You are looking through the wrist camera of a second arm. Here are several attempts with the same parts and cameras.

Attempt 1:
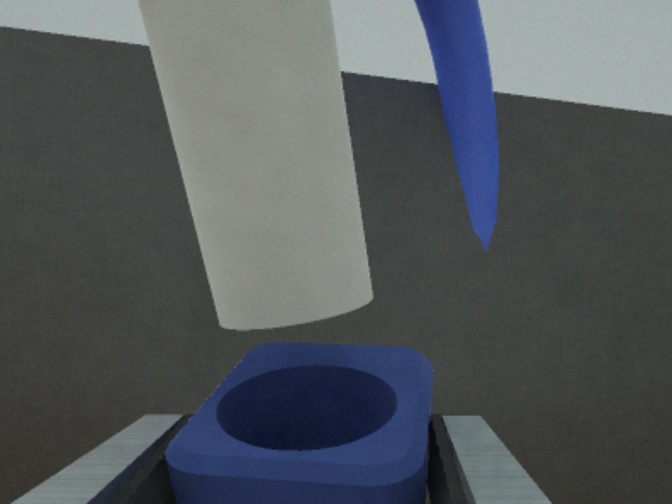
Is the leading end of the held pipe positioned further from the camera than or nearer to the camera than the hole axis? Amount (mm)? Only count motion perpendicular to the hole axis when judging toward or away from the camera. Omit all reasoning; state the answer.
11.3 mm further
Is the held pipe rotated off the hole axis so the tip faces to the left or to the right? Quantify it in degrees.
6.3° right
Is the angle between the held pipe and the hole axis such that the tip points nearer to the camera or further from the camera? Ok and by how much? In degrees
8.0° nearer
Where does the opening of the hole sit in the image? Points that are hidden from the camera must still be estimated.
(308, 401)

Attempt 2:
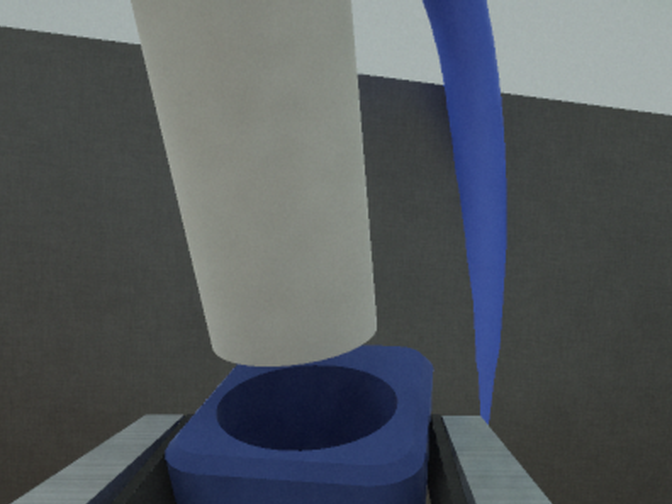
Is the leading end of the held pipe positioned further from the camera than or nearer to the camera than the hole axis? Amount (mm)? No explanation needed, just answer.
3.9 mm further
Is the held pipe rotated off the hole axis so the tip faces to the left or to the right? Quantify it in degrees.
3.6° right
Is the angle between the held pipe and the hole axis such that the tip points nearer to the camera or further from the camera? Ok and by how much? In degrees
0.7° nearer
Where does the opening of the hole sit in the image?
(308, 401)

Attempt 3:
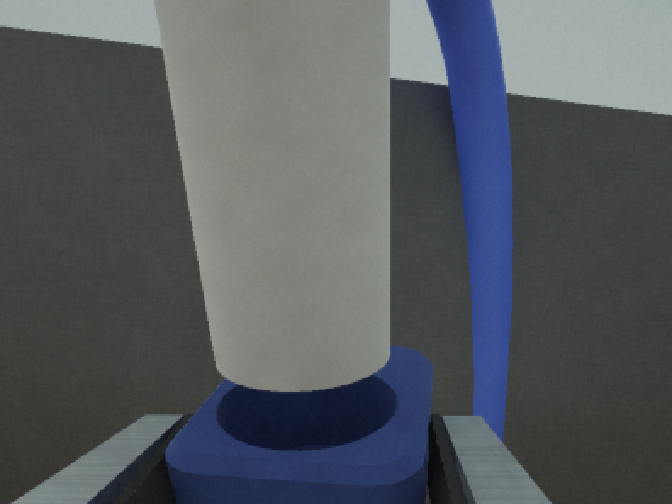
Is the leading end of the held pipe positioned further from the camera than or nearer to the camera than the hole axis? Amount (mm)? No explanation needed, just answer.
2.4 mm nearer
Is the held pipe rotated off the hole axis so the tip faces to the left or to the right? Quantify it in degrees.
0.0°
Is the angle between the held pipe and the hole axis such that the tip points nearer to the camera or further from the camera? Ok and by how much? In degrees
0.0°
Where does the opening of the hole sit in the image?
(308, 401)

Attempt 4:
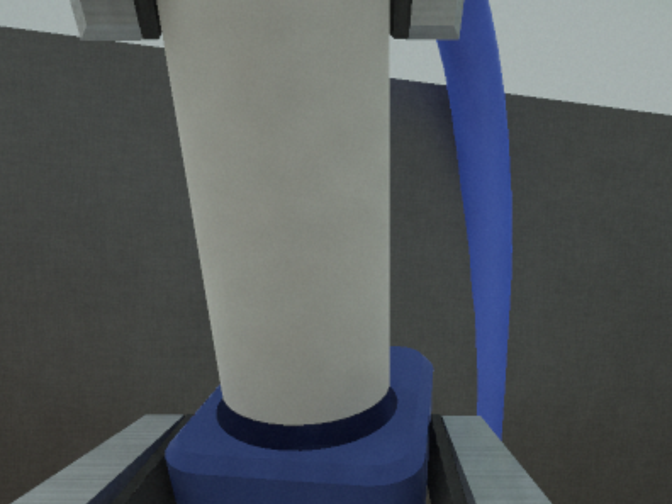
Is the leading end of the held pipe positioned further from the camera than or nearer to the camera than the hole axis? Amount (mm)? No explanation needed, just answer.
1.2 mm nearer
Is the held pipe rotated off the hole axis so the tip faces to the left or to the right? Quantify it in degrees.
0.0°
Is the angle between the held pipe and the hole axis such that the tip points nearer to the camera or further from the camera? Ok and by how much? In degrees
0.0°
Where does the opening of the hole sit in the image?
(308, 401)

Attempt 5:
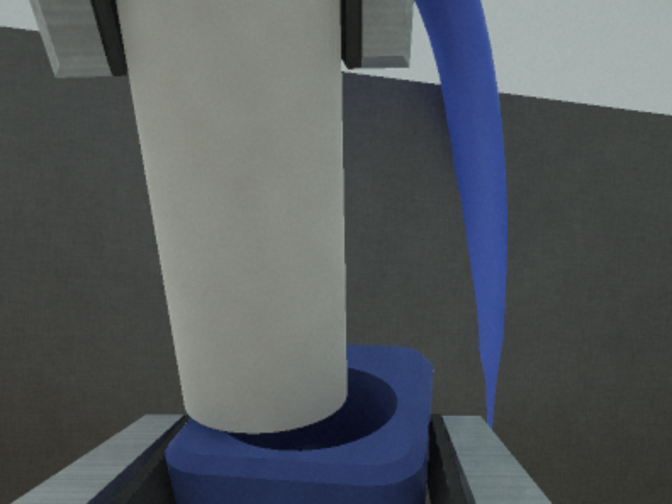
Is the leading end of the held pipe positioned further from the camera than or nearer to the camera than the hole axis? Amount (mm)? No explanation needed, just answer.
2.2 mm further
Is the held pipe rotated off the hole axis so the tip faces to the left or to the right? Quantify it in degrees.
1.5° left
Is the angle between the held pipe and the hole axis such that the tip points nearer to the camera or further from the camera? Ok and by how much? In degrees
1.8° nearer
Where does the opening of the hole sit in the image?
(308, 401)

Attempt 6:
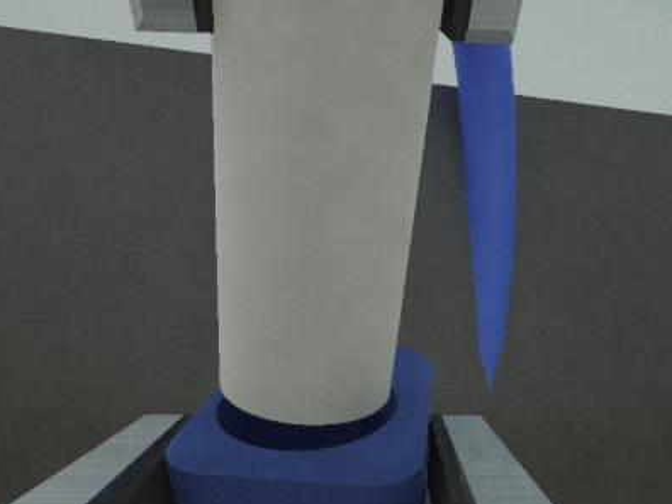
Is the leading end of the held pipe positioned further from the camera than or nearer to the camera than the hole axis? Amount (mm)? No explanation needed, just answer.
2.1 mm nearer
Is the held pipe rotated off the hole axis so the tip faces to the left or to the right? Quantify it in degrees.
7.2° left
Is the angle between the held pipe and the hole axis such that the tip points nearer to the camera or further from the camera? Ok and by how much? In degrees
0.0°
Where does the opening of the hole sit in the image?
(308, 401)

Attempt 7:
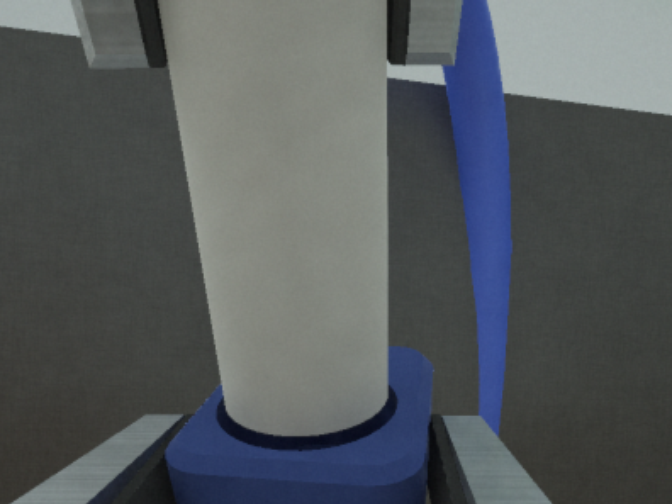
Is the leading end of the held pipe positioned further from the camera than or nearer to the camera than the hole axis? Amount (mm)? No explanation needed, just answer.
0.0 mm
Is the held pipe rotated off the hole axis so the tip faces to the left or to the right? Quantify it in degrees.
0.0°
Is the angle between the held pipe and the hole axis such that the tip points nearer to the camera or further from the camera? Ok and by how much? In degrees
0.0°
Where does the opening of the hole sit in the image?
(308, 401)

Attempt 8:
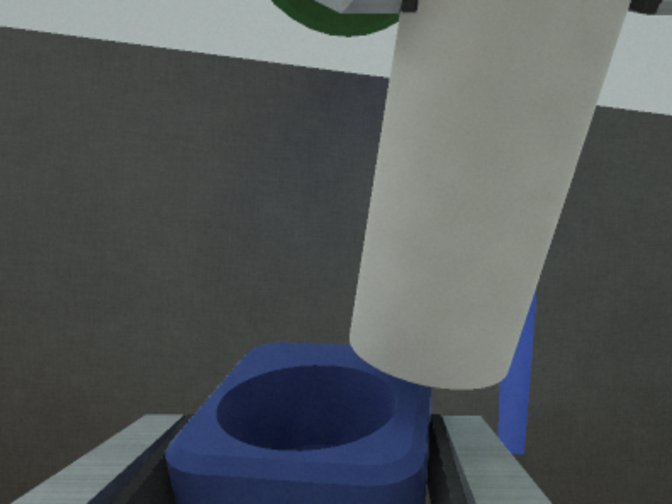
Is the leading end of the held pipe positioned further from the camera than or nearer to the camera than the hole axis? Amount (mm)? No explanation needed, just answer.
3.6 mm further
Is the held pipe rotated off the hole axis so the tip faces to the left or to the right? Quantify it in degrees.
10.3° left
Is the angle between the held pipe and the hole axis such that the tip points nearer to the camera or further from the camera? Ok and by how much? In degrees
2.3° further
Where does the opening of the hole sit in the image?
(308, 401)
